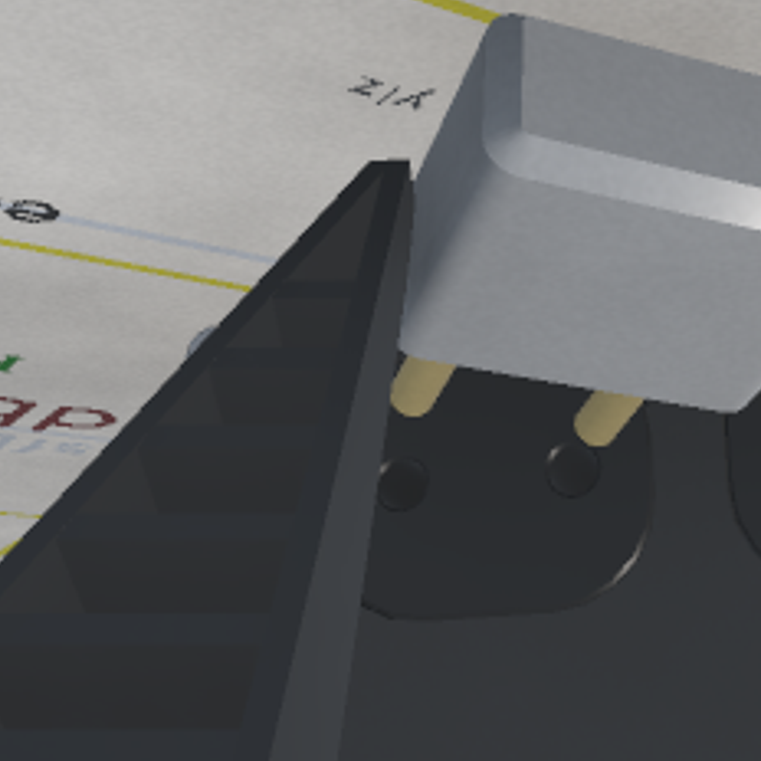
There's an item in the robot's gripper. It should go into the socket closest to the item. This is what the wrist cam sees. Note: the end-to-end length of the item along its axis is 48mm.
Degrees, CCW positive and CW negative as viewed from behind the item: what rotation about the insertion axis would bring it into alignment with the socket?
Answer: 2°
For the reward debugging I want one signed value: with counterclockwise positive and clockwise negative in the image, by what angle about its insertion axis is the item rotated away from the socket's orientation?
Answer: -2°
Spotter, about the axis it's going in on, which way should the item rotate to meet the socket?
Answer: Counterclockwise
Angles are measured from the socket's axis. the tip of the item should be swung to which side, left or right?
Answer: right
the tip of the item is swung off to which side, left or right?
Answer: left
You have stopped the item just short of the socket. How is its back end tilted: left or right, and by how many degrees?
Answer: Right, 31°
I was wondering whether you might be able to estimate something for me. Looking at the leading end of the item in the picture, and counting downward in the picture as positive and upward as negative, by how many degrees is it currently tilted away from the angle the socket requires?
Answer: +13°
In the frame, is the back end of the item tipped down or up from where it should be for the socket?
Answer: up
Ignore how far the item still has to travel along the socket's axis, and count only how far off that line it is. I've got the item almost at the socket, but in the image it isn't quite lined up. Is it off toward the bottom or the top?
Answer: top
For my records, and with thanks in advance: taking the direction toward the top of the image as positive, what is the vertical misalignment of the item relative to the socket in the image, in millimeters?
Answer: +2 mm
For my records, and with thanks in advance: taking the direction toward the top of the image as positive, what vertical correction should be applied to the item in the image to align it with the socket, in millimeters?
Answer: -2 mm
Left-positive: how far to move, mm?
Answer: 6 mm
